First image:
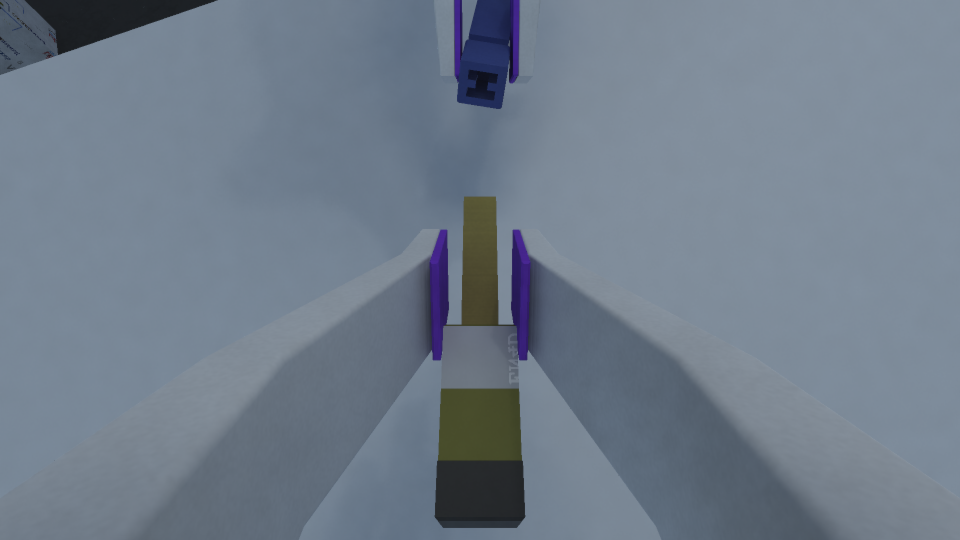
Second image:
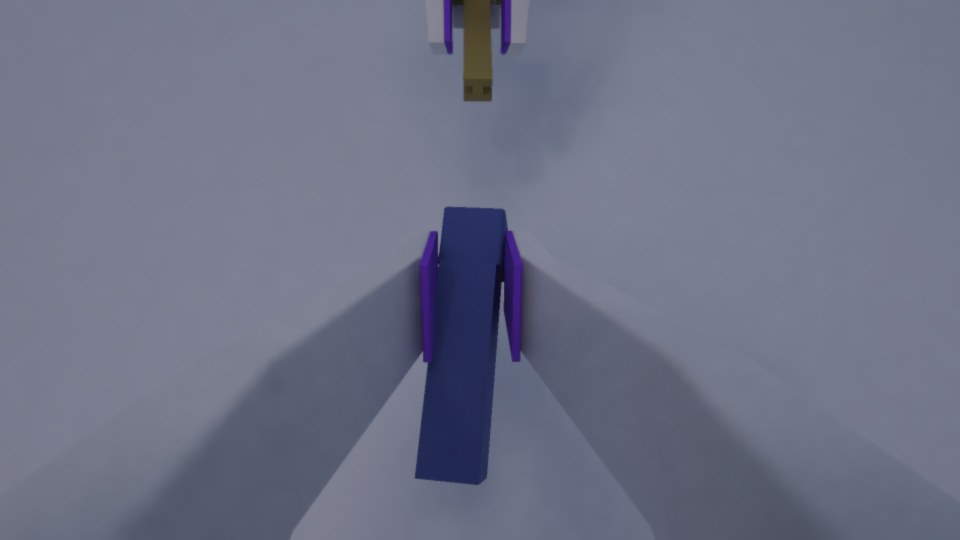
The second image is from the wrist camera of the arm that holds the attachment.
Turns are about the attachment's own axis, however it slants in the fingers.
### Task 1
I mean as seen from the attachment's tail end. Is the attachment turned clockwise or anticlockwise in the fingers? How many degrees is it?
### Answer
Anticlockwise, 6.8°

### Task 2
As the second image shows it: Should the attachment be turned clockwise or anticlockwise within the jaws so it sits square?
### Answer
Clockwise

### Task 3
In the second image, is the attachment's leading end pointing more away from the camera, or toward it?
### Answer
Away
